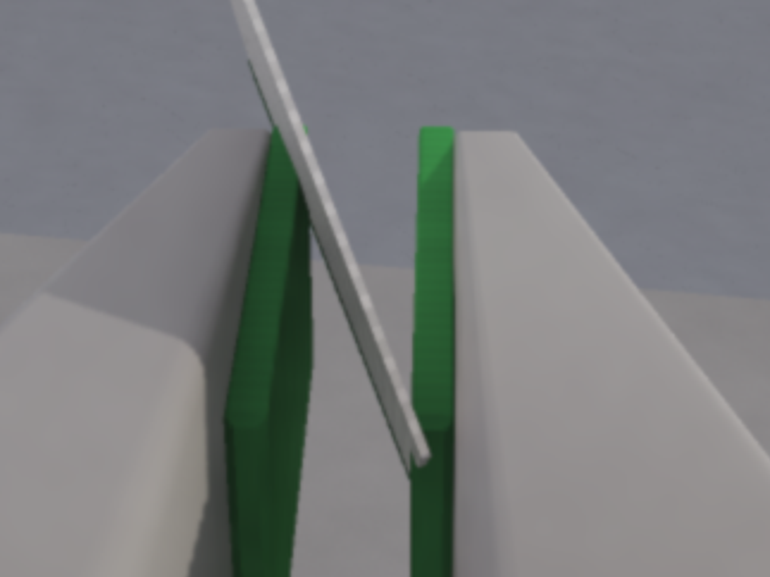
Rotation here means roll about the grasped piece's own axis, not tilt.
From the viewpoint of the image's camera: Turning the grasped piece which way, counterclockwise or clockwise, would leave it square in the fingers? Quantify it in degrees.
clockwise, 22 degrees
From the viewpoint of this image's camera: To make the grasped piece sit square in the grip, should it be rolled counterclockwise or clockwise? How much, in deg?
clockwise, 22 degrees
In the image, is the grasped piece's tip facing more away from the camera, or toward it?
away
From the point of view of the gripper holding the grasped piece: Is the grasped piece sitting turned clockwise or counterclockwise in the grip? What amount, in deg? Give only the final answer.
counterclockwise, 22 degrees
